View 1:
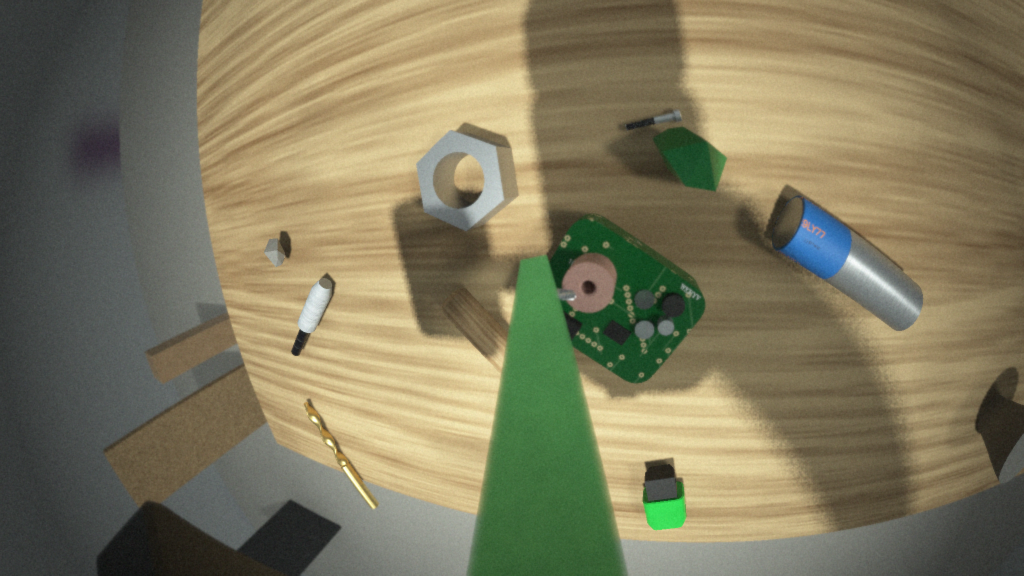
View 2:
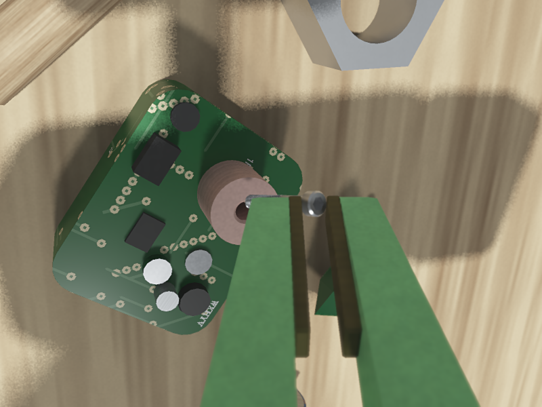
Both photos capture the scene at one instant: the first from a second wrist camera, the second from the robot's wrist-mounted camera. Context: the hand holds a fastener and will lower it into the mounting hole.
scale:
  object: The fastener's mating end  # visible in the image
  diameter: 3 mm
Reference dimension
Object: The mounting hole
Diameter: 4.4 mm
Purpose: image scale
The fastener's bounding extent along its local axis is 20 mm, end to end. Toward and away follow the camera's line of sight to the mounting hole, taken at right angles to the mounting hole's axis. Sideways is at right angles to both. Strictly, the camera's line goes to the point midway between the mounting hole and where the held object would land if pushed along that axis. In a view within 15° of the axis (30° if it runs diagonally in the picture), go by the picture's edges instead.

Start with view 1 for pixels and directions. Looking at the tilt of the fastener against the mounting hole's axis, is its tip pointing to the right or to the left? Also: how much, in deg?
right, 24°
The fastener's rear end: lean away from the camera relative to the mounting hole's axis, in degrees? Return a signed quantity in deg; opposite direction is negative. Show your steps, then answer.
Tip at (571, 295)
10 mm back along its center line: (555, 293)
If it were straight, that would be at (565, 307)
The difference has a component of 6.2 px nearer to the camera
At about 3.43 px/mm, that's 6.2 / 3.43 = 1.8 mm
Its rear end leans asin(1.8 / 10) = 10° that way, so its tip points further from the camera
Final answer: -10
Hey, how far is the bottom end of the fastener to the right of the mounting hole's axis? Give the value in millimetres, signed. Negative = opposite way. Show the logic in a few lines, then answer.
Tip at (571, 295), mounting hole at (587, 288)
Gap along the axis ≈ 4.8 mm
Pushed straight in, it lands at (574, 290)
Its miss has a component of 11.4 px to the left
Scale that way ≈ 3.29 px/mm
Offset = 11.4 / 3.29 = 3.5 mm
Final answer: -3.5
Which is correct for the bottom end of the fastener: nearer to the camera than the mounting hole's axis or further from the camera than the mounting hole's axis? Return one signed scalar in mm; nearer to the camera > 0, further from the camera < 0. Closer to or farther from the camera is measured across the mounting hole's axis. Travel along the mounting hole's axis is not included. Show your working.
View 1: tip at (571, 295), mounting hole at (587, 288)
View 2: tip at (250, 201), mounting hole at (246, 211)
Let g be the gap along the axis, d the offset away from view 1's camera, and s the offset to the right in view 1
s ≈ -3.5 mm
In view 1 it looks 3.8 mm out along the axis: 0.33 g + 0.94 d + 0.04 s = 3.8
In view 2 it looks -1.1 mm out along the axis: 0.47 g - 0.8 d + 0.38 s = -1.1
Solving: g = 4.8 mm, d = 2.5 mm
Final answer: -2.5
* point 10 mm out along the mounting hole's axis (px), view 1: (583, 299)
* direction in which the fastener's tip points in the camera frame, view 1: [0.58, 0.05, 0.81]
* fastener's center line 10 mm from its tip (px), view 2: (281, 202)
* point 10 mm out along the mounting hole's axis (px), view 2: (260, 229)
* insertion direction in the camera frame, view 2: [-0.34, -0.34, 0.87]
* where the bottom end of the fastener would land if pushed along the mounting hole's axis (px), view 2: (243, 193)
